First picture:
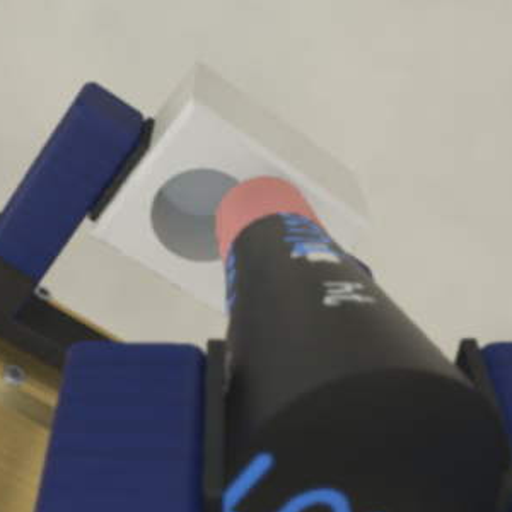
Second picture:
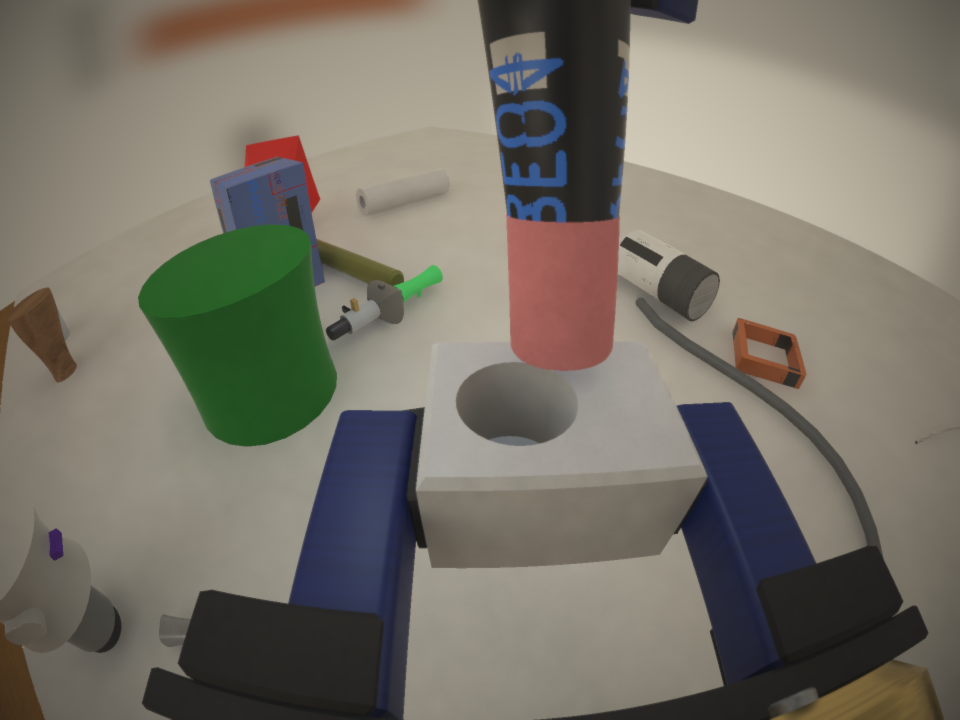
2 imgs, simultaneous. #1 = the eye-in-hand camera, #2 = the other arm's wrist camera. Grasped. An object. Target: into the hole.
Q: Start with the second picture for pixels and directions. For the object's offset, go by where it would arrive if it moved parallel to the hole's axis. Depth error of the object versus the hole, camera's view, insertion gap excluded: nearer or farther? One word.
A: farther
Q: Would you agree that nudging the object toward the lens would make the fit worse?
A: No
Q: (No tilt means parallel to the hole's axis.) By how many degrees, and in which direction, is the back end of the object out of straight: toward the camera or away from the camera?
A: 10.2°, away from the camera
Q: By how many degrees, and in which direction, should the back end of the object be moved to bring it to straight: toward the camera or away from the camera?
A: 10.2°, toward the camera
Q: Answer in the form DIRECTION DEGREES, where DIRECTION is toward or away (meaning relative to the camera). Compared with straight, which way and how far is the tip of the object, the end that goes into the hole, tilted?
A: toward 10.2
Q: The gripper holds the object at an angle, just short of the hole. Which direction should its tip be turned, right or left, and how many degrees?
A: Left, 4.7 degrees
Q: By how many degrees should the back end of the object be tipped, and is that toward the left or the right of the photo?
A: 4.7°, toward the right.
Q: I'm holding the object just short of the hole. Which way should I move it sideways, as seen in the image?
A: Left.
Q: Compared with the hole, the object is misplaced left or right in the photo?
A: Right
